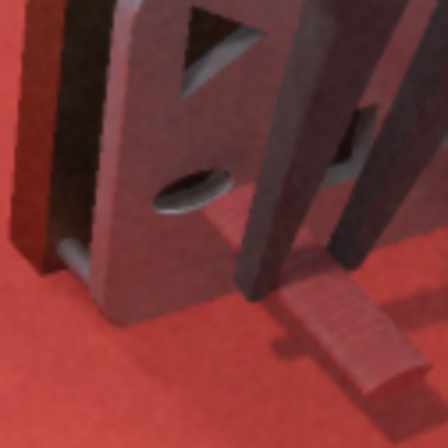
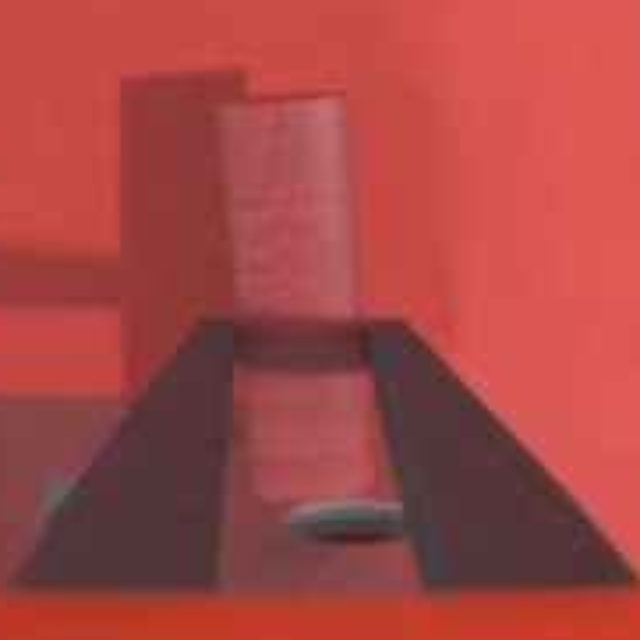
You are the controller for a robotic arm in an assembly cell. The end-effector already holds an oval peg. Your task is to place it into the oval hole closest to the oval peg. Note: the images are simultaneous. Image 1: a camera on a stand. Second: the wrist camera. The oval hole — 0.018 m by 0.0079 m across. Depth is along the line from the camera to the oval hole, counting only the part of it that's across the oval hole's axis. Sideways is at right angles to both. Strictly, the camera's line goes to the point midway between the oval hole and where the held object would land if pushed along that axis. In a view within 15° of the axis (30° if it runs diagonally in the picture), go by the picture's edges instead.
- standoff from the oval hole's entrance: 5.4 mm
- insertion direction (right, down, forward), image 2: [0.00, 0.84, 0.55]

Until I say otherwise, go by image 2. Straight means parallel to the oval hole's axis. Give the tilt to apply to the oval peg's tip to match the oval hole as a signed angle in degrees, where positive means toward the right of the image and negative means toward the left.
-6°

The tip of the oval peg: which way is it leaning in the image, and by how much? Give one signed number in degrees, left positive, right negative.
-6°
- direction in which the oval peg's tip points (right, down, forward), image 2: [0.08, 0.92, 0.37]
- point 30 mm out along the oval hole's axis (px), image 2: (364, 328)
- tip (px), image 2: (313, 490)

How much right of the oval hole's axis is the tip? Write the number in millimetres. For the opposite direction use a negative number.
-5.6

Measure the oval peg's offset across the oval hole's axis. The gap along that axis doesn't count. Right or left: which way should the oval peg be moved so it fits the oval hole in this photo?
right
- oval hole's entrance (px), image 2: (354, 521)
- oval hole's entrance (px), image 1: (193, 191)
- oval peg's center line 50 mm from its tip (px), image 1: (397, 378)
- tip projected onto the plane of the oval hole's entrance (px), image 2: (312, 522)
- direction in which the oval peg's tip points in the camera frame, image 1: [-0.52, -0.69, 0.50]

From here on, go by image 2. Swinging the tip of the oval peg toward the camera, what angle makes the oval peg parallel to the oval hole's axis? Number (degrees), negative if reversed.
-11
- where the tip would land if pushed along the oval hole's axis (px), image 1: (218, 183)
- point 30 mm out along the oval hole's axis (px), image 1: (283, 276)
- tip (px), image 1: (233, 198)
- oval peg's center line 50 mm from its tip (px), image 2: (282, 106)

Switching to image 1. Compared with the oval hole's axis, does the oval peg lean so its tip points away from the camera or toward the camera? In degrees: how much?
toward, 12 degrees
